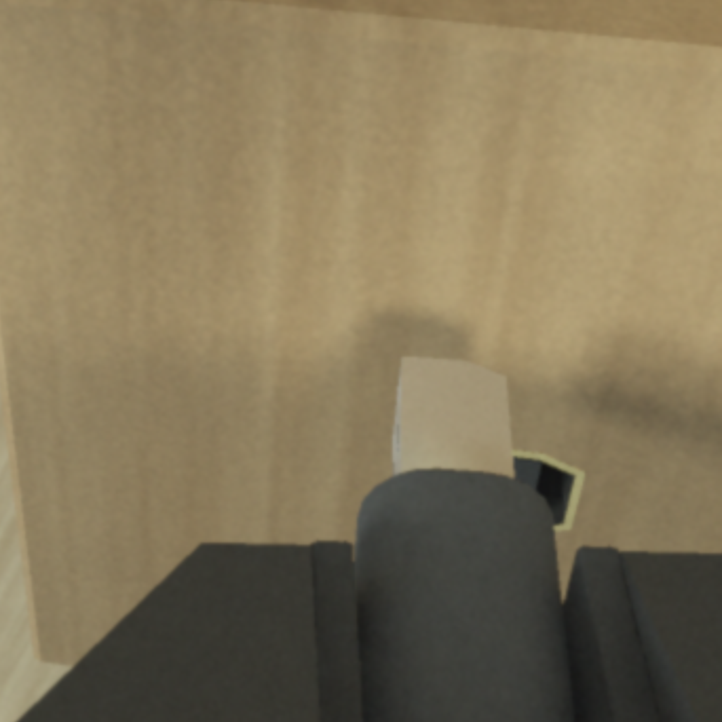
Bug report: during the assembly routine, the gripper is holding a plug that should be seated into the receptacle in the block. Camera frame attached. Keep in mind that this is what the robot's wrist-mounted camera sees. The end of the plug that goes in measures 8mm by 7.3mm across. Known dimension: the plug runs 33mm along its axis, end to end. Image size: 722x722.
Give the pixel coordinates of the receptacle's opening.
x=522, y=493

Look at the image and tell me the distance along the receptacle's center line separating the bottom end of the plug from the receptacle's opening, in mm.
9.6 mm

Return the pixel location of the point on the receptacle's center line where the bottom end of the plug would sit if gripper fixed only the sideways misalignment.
x=521, y=581

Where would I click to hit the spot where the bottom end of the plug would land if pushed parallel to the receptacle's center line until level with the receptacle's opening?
x=454, y=315

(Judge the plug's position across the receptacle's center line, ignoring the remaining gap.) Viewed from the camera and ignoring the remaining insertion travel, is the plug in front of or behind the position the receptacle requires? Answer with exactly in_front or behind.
in_front

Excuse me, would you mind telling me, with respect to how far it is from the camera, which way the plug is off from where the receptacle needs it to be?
Too near the camera

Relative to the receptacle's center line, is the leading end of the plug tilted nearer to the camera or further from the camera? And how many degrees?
nearer, 1 degree

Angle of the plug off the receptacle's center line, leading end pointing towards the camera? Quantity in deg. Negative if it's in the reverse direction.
1

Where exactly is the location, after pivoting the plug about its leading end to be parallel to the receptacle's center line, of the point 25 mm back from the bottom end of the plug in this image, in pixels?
x=428, y=695

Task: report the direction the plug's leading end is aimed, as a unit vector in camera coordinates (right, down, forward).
[0.09, -0.63, 0.77]

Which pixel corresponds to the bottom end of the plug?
x=448, y=399

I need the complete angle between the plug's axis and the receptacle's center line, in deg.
4 degrees
